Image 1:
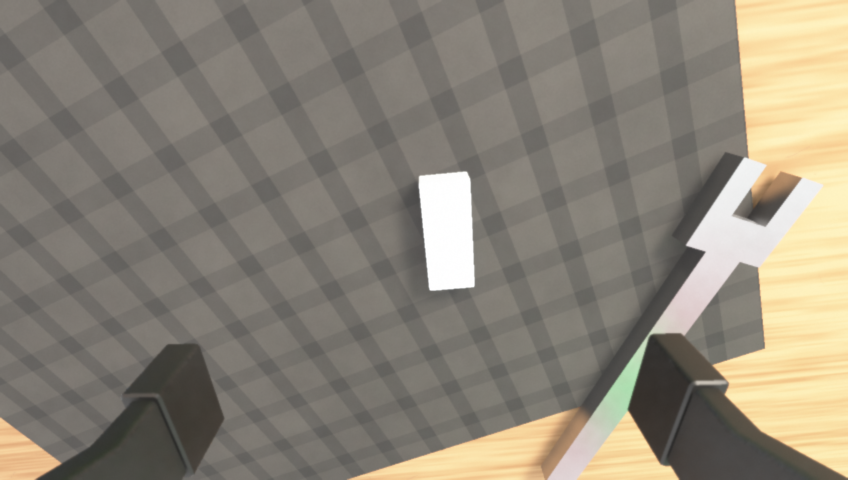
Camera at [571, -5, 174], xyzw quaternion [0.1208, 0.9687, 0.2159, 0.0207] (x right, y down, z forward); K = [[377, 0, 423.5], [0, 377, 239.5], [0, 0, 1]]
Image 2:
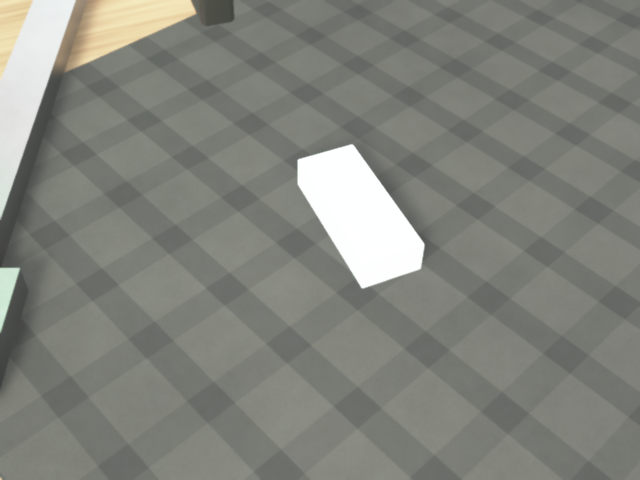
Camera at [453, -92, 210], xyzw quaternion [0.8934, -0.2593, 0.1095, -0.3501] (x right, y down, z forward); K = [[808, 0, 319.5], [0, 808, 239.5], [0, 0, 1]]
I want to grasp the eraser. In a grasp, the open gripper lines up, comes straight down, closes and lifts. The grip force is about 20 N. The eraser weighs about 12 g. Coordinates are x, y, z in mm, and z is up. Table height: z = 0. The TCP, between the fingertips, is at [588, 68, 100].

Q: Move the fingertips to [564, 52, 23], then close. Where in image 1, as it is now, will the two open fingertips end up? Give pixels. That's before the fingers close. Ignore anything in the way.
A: [339, 203] and [599, 198]

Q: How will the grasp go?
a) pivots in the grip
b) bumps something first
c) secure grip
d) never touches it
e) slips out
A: d

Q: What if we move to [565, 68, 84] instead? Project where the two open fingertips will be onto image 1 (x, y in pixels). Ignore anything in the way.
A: [312, 325] and [686, 317]

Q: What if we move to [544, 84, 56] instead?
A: [401, 301] and [696, 295]
